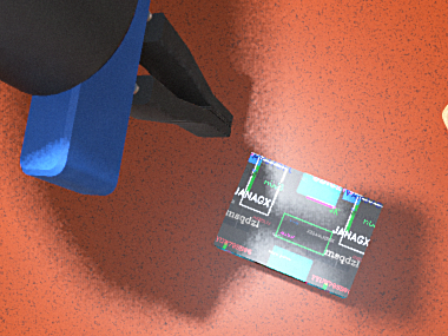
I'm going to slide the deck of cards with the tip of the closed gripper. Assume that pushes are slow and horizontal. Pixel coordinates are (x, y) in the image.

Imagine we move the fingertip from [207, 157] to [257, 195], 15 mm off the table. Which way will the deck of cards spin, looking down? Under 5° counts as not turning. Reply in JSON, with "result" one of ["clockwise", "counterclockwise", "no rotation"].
{"result": "no rotation"}
